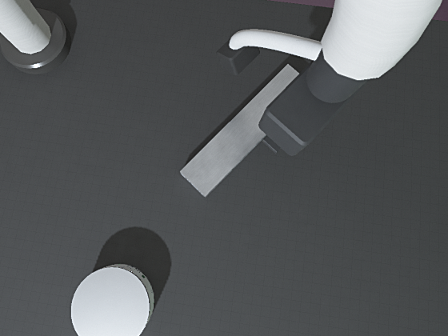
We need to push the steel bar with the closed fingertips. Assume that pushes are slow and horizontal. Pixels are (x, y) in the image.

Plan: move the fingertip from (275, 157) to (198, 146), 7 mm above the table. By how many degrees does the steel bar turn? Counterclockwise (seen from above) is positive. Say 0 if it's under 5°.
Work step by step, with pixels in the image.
In the image, it goes mostly left.
The center of mass is at (247, 129).
The push's line passes below the center of mass.
Pushing left, below the center of mass, turns it clockwise.
Answer: -28
